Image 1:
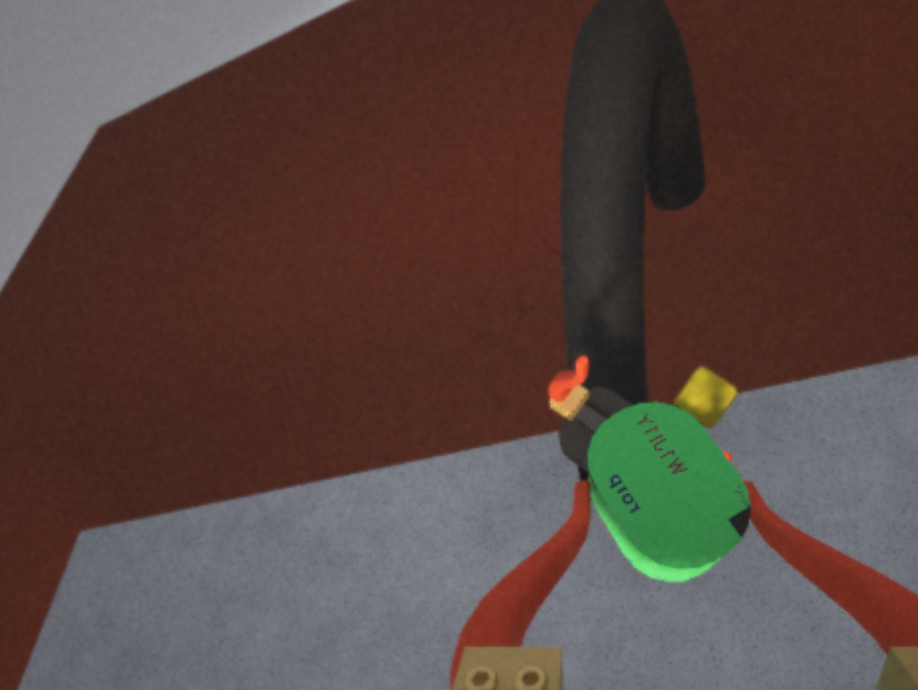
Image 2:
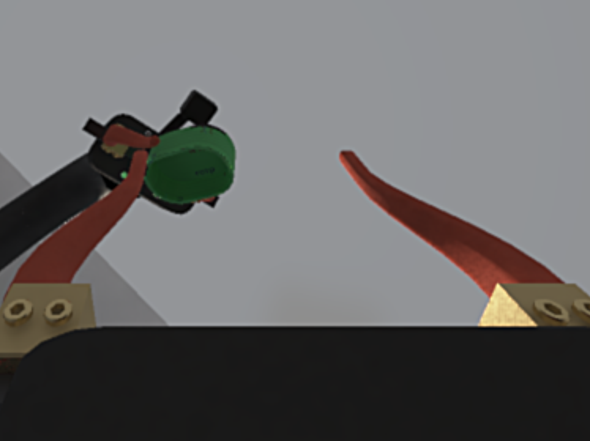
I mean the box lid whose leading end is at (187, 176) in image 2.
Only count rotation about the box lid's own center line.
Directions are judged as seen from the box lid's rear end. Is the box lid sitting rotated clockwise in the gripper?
No
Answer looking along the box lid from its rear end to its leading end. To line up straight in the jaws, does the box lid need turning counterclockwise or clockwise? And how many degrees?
Clockwise, 30.2°
